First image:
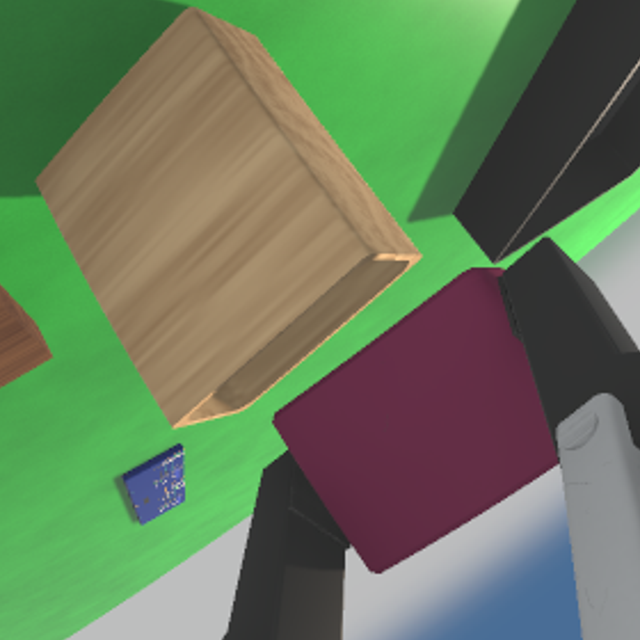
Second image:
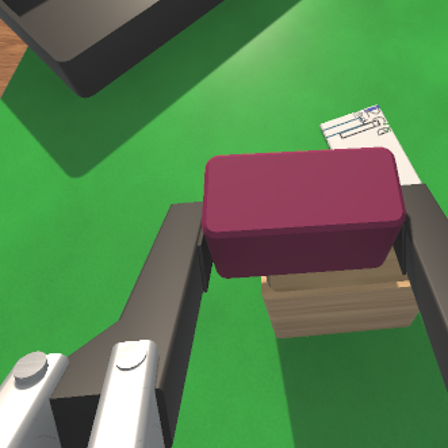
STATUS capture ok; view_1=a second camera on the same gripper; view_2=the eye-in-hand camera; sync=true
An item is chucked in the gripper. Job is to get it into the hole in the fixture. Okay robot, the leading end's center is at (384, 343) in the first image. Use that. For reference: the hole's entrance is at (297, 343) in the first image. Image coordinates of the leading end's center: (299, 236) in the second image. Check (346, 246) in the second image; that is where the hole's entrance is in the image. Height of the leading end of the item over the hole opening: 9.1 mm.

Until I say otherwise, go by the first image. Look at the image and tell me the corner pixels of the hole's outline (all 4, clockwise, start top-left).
(178, 424), (365, 259), (416, 260), (244, 408)

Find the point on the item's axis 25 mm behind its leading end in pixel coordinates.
(476, 475)

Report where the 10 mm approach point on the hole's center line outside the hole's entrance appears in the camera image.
(332, 393)

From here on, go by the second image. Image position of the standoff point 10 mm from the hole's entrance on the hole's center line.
(348, 233)

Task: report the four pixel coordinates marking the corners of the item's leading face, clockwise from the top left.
(221, 210), (371, 201), (382, 264), (219, 276)

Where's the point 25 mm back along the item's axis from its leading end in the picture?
(302, 197)

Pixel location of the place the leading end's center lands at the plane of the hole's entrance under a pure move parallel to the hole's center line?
(300, 248)

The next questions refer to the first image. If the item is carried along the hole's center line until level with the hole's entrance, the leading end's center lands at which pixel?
(351, 297)

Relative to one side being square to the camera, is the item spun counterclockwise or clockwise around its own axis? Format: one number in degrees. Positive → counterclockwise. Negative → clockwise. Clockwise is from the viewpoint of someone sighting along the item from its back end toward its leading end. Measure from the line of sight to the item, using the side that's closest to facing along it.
+22

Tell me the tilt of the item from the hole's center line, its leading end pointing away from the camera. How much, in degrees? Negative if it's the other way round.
-1

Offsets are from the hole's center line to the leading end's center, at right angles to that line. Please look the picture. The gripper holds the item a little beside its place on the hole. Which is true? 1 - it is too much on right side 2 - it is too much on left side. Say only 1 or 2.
1

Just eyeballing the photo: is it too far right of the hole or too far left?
It's too far right.

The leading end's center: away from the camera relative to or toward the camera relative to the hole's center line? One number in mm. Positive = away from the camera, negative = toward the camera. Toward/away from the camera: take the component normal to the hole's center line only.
-5

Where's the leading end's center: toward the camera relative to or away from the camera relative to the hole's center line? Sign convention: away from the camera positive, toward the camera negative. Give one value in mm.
-5

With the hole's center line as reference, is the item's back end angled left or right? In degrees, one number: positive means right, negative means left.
-3

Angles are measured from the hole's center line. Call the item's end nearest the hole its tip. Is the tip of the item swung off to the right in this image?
Yes.
